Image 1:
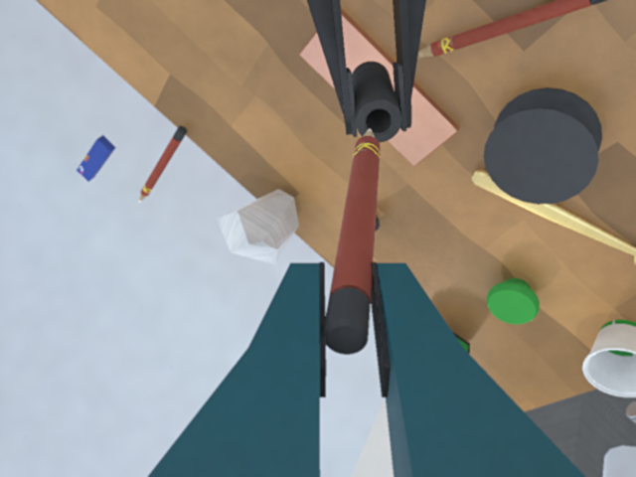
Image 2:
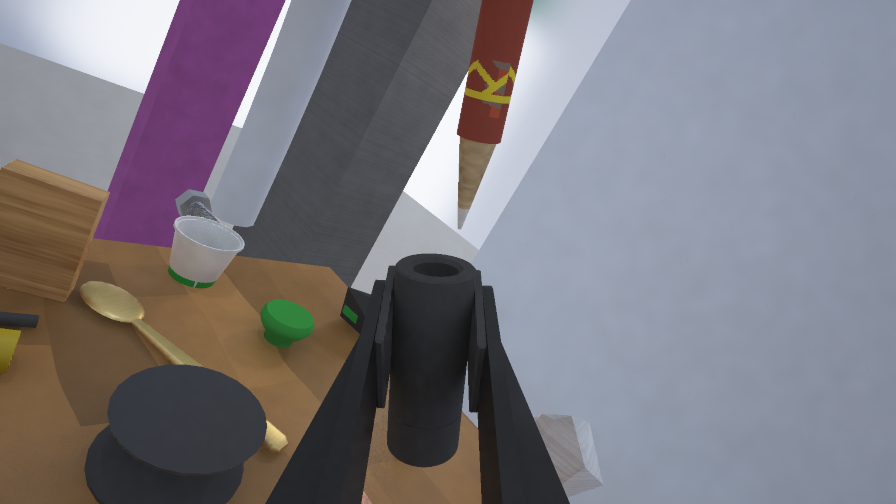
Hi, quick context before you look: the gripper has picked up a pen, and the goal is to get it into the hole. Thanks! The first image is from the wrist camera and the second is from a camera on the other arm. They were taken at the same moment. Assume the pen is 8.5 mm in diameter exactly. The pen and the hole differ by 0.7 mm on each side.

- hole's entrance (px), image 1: [379, 122]
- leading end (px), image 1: [369, 129]
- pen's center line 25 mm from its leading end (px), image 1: [366, 154]
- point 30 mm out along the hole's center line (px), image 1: [386, 158]
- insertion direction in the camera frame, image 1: [0.00, -0.57, 0.82]
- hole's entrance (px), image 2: [436, 266]
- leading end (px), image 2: [459, 228]
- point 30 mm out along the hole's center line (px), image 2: [447, 120]
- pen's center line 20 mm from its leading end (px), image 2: [480, 130]
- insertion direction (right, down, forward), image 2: [-0.08, 0.94, 0.32]
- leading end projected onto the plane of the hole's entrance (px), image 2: [455, 270]
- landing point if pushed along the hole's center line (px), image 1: [367, 119]

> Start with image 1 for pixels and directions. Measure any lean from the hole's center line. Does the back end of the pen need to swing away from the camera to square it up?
Yes

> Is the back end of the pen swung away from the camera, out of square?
No

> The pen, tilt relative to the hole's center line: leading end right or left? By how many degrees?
5 degrees right

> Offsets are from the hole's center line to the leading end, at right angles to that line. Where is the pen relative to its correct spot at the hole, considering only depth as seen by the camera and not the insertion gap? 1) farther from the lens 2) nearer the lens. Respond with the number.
2

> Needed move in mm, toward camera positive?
-1.9 mm

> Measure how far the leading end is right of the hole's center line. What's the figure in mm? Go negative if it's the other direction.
-3.9

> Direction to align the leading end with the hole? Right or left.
right
